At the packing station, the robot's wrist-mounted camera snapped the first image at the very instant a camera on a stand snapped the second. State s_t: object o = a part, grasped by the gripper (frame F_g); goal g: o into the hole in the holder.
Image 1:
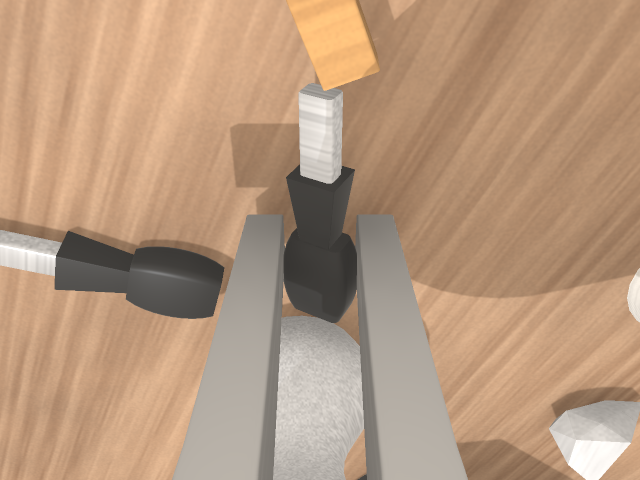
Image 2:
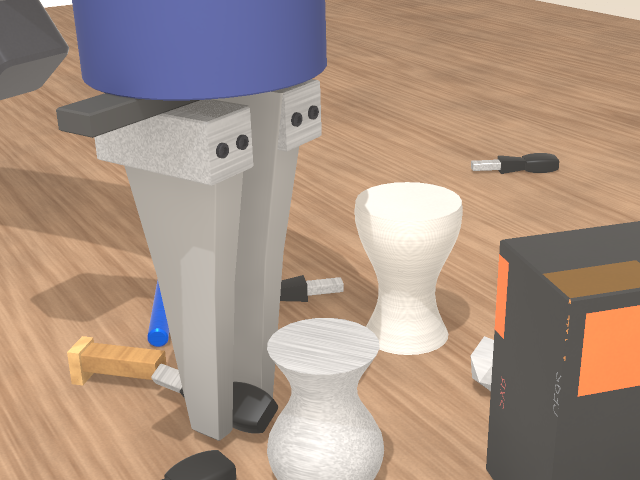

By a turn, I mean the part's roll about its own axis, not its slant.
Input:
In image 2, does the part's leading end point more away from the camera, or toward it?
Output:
away
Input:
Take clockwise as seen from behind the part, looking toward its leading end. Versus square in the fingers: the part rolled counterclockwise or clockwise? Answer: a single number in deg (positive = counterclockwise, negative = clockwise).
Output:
+29
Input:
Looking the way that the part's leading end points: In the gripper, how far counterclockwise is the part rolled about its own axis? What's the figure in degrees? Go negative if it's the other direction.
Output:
+29
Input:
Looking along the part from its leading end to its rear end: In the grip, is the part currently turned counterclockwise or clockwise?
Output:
clockwise
